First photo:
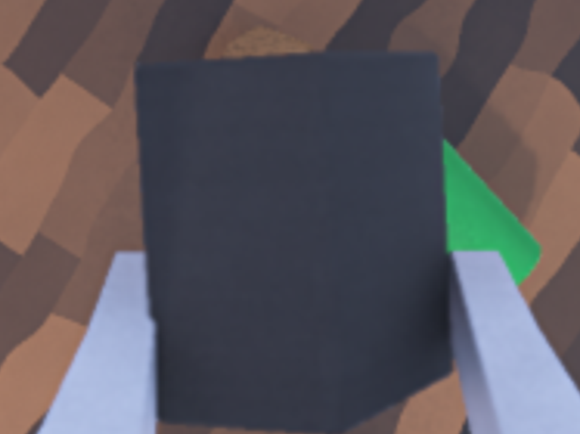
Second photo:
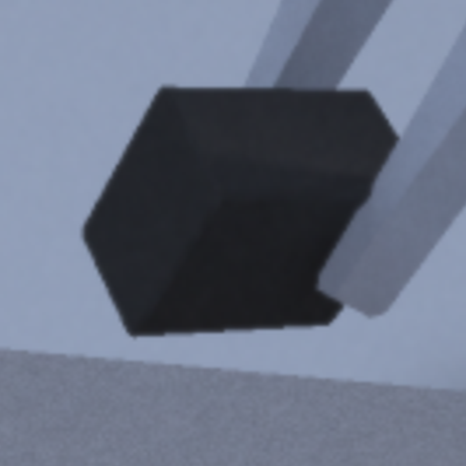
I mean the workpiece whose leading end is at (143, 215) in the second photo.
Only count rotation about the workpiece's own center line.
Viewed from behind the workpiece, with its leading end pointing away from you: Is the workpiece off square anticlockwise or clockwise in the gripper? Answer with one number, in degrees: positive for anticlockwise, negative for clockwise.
+29.8
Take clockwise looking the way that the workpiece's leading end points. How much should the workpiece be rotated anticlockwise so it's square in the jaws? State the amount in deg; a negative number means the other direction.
-29.8
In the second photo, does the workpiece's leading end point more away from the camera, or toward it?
Toward
